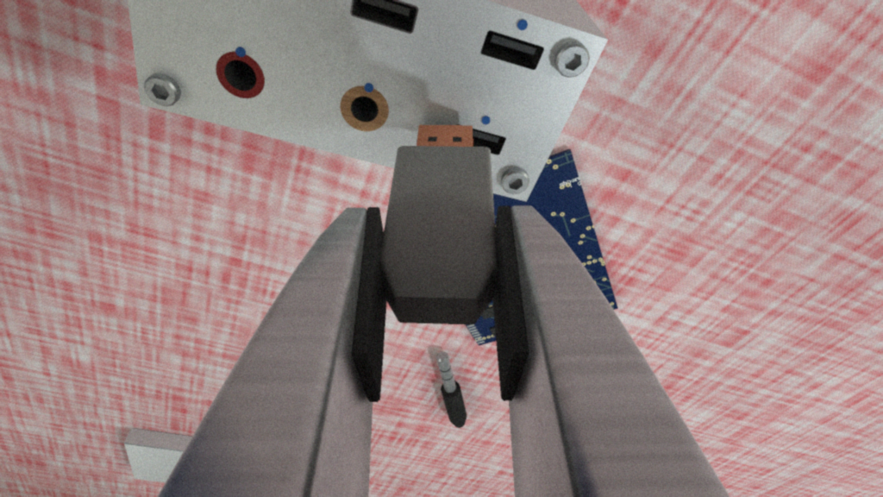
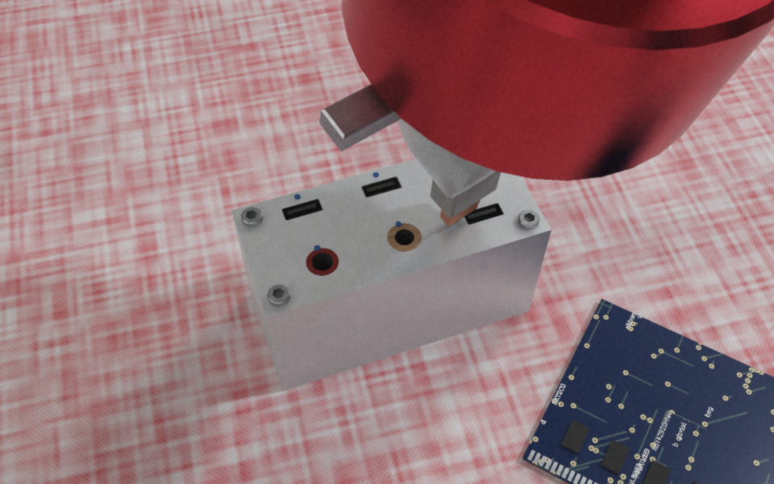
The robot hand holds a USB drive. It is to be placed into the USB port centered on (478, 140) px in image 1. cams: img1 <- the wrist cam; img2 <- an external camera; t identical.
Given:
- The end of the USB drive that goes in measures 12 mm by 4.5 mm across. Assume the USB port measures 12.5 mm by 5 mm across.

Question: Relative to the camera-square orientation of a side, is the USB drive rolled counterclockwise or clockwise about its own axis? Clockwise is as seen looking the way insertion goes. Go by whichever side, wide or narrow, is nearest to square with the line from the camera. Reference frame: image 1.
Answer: Counterclockwise
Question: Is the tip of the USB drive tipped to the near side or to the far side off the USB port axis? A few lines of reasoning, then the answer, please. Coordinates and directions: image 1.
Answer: If it were straight, the USB drive would be seen about 27° from end-on
It's seen about 33° from end-on
Its tail end leans 33 - 27 = 6° to the far side, so its tip points to the near side
Answer: Near side
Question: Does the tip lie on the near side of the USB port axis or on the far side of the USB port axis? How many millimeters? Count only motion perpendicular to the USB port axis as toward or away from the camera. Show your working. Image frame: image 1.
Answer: Image 1: tip at (445, 133), USB port at (478, 140)
Image 2: tip at (458, 212), USB port at (483, 213)
Let g be the gap along the axis, d the offset away from image 1's camera, and s the offset to the right in image 1
s ≈ -7.4 mm
In image 1 it looks -2.5 mm out along the axis: 0.48 g + 0.88 d + 0.06 s = -2.5
In image 2 it looks -0.8 mm out along the axis: 0.6 g - 0.49 d + 0.63 s = -0.8
Solving: g = 3.1 mm, d = -4.0 mm
Answer: Near side, 4.0 mm
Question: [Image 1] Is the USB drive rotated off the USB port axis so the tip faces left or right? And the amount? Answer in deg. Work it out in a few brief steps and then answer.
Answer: Tip at (445, 133)
30 mm back along its center line: (440, 226)
If it were straight, that would be at (446, 212)
The difference has a component of 7.1 px left
At about 5.53 px/mm, that's 7.1 / 5.53 = 1.3 mm
Its tail end leans asin(1.3 / 30) = 2° that way, so its tip points right
Answer: Right, 2°
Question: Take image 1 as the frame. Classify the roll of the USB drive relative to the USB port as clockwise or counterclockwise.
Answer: Counterclockwise
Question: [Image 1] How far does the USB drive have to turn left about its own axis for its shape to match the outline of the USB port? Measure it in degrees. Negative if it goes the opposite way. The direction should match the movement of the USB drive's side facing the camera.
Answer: -17
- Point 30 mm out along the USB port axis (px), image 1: (487, 217)
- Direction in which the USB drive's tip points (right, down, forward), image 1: [0.04, -0.73, 0.68]
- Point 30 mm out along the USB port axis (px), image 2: (493, 152)
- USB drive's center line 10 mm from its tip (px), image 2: (462, 196)
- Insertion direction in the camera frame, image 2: [0.00, 0.57, 0.82]
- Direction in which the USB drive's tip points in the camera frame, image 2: [-0.04, 0.48, 0.88]
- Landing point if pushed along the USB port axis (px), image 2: (458, 218)
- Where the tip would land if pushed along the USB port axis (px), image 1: (445, 126)
